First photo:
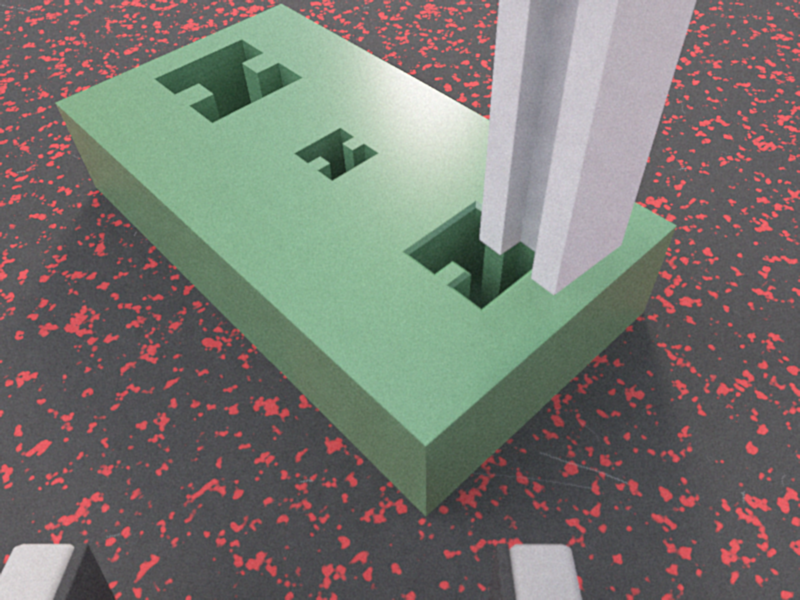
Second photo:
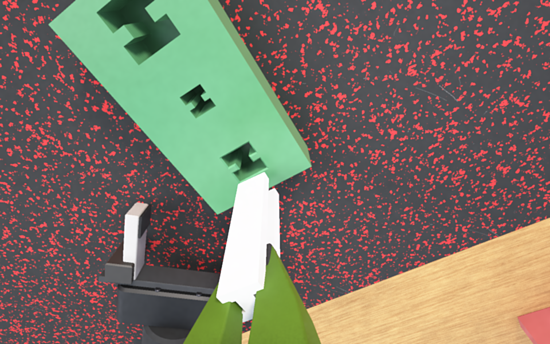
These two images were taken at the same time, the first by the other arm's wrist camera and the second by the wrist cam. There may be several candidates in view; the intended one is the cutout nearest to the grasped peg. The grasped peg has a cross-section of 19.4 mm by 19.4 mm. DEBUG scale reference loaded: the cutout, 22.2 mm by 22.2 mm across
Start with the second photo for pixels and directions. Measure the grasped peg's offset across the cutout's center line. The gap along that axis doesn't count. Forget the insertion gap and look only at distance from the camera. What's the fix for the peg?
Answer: Move it toward the camera.
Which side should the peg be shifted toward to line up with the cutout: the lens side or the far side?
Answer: the lens side
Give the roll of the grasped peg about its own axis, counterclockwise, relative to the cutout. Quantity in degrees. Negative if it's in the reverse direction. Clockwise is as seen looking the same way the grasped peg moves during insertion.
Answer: -3
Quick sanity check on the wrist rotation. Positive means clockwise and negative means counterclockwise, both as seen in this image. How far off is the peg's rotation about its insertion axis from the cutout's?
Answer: 3°
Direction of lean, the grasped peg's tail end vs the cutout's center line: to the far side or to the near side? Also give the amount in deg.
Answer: 0°
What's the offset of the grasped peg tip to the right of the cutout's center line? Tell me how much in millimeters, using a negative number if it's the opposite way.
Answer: 11.9
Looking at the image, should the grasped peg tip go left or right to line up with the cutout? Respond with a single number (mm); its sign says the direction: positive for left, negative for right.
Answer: 11.9
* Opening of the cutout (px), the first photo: (478, 252)
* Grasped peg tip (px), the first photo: (549, 242)
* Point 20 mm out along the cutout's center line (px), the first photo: (484, 182)
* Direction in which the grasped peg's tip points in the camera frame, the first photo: [0.03, 0.64, 0.76]
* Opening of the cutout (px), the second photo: (244, 163)
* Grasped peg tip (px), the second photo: (258, 189)
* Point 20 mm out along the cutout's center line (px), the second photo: (241, 178)
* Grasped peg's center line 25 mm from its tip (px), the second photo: (256, 213)
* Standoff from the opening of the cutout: 13.0 mm
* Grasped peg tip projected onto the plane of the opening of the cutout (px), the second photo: (259, 179)
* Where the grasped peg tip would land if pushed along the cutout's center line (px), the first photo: (541, 285)
